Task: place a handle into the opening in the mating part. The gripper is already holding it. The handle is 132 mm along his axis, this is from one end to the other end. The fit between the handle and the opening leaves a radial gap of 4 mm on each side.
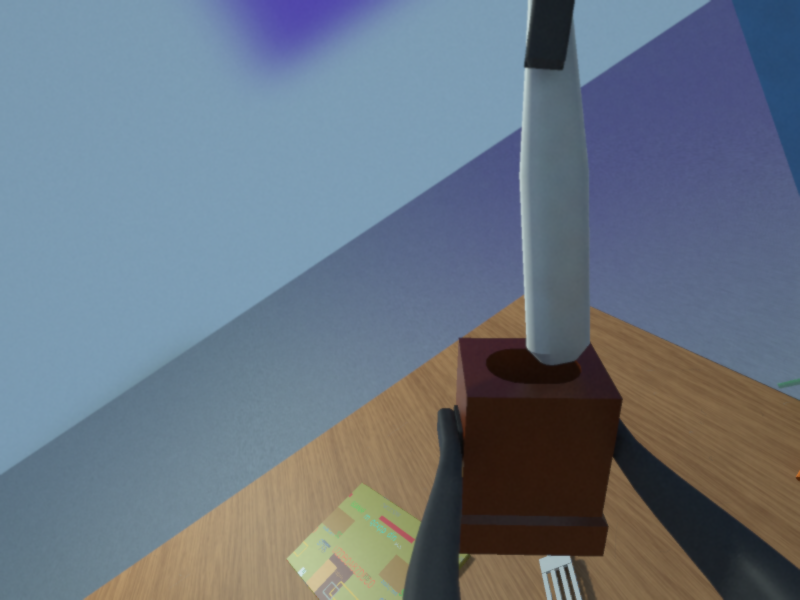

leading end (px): (558, 358)
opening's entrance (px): (533, 365)
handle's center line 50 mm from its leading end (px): (553, 158)
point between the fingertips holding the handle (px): (542, 68)
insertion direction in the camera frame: [0.00, 0.91, 0.40]
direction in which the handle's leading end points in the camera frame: [0.10, 0.95, 0.30]
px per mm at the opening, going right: 4.0
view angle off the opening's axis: 60.5°
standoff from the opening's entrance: 1.9 mm
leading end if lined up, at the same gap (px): (533, 358)
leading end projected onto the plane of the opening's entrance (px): (557, 365)
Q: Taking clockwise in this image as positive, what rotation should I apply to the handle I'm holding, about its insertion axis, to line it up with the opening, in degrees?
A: +15.1°
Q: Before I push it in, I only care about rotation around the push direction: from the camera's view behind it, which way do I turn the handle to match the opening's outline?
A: Clockwise
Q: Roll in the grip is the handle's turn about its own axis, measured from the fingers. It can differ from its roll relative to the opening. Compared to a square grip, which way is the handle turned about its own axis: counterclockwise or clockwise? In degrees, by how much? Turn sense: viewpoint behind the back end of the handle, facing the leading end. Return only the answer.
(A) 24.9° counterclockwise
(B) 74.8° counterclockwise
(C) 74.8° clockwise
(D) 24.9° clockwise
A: A
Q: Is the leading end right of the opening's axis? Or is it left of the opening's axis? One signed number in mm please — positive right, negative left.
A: 6.1
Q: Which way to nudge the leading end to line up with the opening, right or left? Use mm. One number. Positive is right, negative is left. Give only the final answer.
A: -6.1
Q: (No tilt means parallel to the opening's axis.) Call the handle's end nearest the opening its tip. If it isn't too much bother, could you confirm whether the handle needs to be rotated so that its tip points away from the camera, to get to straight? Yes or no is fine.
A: Yes
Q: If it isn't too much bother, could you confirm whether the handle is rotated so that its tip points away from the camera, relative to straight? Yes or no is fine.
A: No
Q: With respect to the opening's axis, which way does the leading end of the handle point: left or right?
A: right
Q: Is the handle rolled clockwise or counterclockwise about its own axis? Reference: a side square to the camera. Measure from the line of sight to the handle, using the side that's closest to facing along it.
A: counterclockwise
